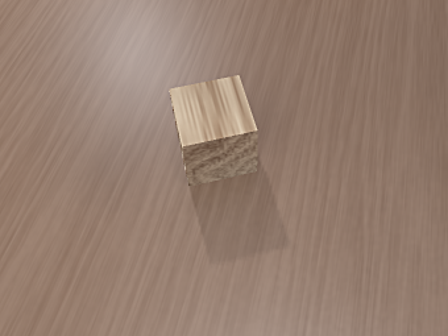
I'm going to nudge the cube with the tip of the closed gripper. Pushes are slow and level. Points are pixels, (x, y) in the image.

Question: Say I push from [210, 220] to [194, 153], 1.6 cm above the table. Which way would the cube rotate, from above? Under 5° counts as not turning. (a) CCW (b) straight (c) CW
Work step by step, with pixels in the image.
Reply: In the image, it goes mostly up.
The center of mass is at [213, 130].
The push's line passes left of the center of mass.
Pushing up, left of the center of mass, turns it clockwise.
Answer: c
